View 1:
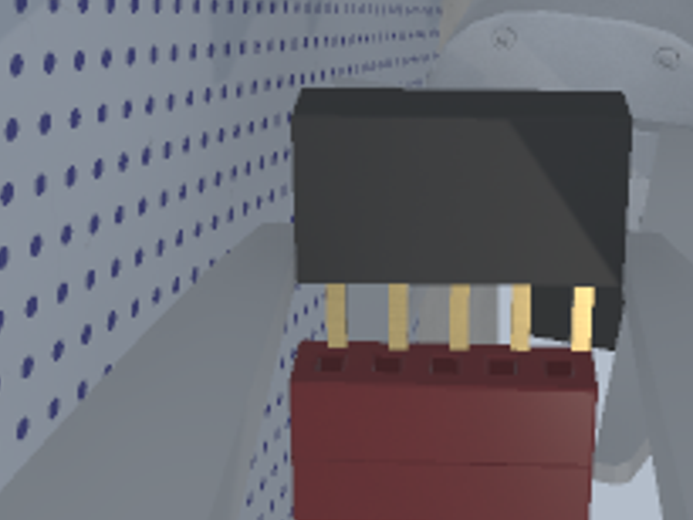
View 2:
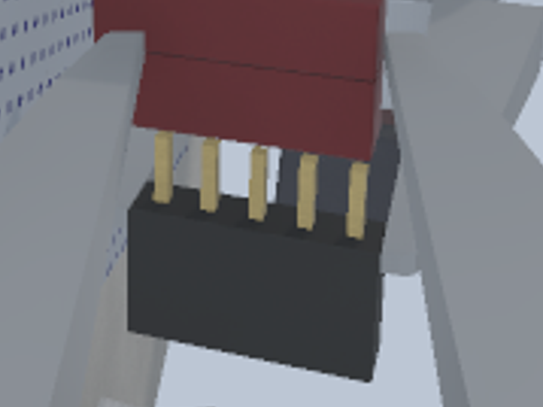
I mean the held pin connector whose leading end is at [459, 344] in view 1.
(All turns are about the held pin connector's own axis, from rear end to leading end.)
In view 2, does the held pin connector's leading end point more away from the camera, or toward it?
Toward

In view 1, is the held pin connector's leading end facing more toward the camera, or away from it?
Away
